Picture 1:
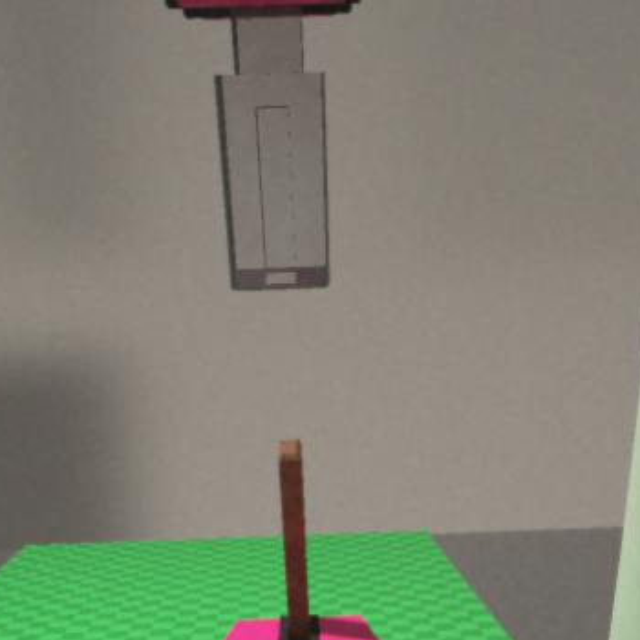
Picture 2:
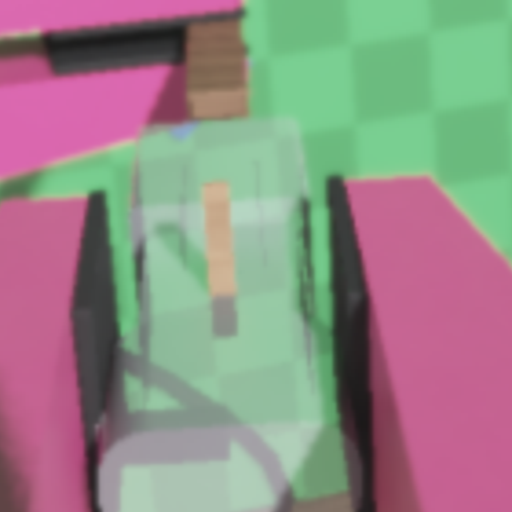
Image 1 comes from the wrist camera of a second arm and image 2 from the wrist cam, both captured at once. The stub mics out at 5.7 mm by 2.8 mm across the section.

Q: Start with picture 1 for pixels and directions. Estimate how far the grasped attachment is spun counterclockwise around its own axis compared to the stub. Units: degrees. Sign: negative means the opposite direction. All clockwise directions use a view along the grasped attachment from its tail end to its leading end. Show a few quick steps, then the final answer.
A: Across its leading end, its midline runs from (233, 279) to (328, 276)
Matched to the stub, that would run from (233, 279) to (328, 276)
So it's rolled about 0°
Answer: 0

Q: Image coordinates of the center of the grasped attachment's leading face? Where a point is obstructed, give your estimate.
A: (281, 278)

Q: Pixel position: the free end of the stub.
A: (289, 446)

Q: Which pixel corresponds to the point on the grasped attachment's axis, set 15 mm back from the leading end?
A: (272, 116)

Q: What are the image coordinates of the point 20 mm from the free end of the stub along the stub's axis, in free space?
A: (280, 265)

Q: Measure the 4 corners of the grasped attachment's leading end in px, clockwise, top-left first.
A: (236, 268), (326, 265), (330, 288), (230, 292)

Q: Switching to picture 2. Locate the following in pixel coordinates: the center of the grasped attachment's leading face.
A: (220, 179)

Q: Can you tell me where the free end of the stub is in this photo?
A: (218, 108)

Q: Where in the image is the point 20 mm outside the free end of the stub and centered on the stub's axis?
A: (220, 184)

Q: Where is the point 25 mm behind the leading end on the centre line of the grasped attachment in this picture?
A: (224, 303)

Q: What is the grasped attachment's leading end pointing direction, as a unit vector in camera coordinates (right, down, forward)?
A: [-0.03, -0.40, 0.92]

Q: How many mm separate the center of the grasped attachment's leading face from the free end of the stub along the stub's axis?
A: 18.8 mm

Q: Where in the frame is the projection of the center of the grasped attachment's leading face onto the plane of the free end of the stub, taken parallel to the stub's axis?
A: (218, 108)

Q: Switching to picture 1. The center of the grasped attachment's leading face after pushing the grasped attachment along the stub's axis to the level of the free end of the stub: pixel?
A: (289, 446)
